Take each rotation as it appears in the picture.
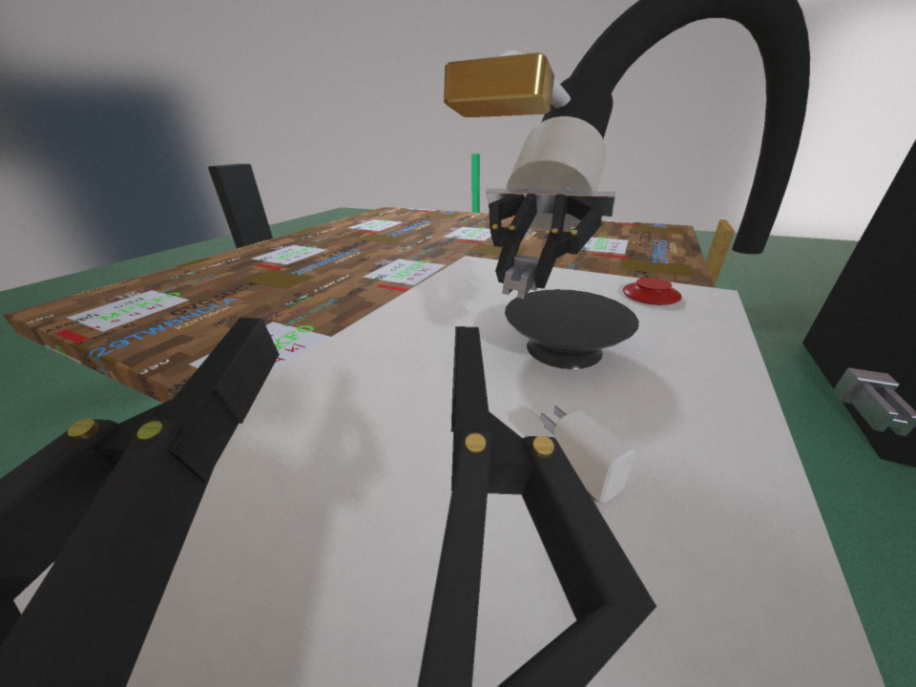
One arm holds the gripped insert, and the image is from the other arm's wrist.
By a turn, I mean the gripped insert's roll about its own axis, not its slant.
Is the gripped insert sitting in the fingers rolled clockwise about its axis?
yes

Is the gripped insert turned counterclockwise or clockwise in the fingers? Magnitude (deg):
6° clockwise
